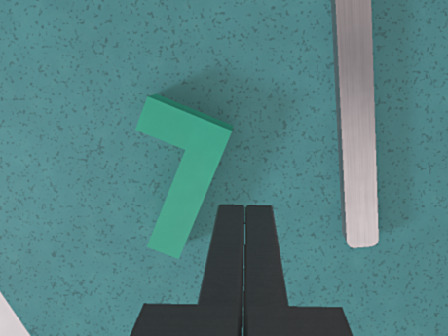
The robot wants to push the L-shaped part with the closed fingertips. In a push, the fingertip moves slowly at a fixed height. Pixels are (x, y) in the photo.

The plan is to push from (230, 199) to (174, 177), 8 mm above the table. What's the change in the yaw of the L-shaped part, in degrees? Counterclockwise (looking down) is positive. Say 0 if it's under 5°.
-28
